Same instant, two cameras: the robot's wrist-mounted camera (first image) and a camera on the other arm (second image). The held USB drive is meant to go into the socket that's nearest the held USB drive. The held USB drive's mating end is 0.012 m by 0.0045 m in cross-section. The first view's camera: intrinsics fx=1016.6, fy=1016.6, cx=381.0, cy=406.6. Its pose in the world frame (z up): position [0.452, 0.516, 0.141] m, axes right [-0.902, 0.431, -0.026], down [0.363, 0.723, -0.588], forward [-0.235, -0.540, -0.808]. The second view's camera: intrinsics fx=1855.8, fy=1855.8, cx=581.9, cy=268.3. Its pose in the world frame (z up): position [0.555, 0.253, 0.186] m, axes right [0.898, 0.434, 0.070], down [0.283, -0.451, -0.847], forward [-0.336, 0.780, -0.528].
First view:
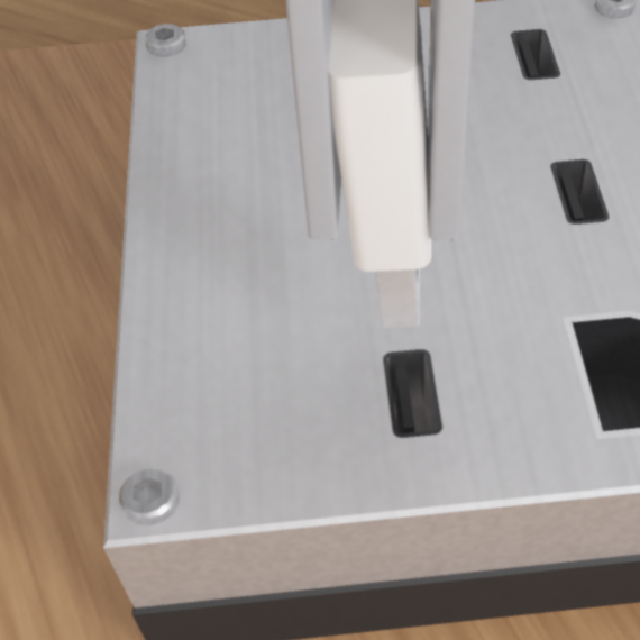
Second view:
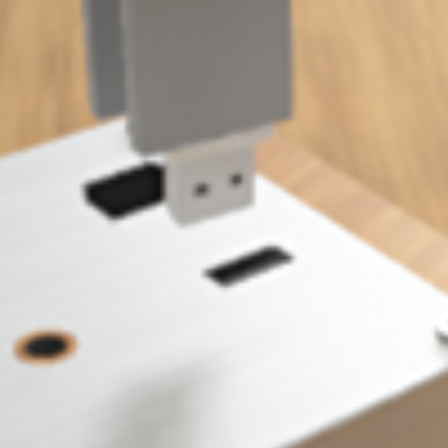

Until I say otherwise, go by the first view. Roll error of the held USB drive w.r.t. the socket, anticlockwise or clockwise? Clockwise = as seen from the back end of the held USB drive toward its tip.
Clockwise

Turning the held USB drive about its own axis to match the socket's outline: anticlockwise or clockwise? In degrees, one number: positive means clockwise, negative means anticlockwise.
-7

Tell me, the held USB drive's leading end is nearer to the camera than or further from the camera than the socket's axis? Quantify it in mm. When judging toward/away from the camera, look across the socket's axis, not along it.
Further, 6.5 mm

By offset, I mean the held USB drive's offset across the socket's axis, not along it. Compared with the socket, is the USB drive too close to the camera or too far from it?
Too far

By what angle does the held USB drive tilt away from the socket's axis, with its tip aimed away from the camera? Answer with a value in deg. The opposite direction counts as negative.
-1

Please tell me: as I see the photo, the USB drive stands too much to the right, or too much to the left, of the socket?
Too much to the left

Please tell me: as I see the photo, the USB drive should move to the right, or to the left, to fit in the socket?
To the right

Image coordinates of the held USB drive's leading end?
[401, 291]

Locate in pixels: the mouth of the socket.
[412, 392]

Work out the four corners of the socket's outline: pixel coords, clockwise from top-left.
[386, 356], [425, 352], [438, 430], [397, 434]

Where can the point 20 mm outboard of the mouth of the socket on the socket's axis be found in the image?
[411, 284]

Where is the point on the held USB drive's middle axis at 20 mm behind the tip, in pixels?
[388, 162]

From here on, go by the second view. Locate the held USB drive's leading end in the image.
[211, 210]

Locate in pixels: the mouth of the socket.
[249, 265]

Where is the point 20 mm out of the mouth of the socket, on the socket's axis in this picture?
[246, 146]

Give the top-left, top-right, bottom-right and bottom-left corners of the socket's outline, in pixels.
[204, 272], [273, 244], [294, 258], [224, 286]

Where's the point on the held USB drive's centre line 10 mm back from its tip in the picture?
[210, 151]

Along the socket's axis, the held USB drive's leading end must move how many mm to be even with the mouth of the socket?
12.0 mm

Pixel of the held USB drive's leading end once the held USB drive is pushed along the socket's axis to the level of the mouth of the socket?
[214, 281]

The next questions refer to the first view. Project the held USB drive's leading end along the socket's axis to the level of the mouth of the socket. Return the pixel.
[402, 353]
